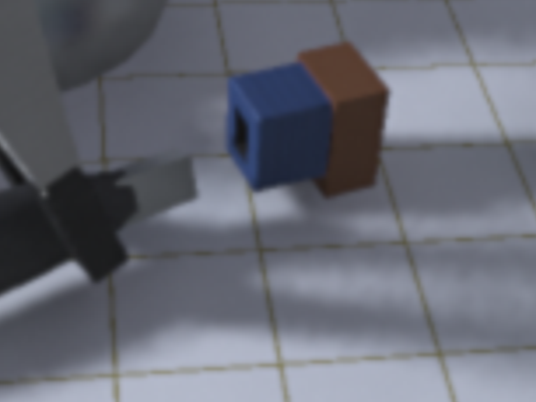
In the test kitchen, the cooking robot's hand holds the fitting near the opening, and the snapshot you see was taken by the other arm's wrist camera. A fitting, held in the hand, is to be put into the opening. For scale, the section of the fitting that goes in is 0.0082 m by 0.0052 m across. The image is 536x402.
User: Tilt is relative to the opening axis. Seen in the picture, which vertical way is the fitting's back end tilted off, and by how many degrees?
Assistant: Down, 6°

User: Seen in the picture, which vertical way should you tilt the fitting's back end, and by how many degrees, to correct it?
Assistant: Up, 6°

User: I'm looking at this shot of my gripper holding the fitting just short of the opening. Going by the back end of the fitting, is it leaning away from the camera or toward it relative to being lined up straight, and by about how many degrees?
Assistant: Toward the camera, 9°

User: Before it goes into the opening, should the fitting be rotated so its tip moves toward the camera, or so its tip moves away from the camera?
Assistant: It should be rotated so its tip moves toward the camera.

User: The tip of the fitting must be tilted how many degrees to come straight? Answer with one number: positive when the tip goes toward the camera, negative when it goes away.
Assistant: +9°

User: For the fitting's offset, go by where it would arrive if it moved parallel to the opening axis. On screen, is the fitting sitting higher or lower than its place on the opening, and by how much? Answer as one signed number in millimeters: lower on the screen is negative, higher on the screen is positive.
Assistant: -4 mm

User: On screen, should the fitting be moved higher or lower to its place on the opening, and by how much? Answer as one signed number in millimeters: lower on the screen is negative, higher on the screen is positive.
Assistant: +4 mm
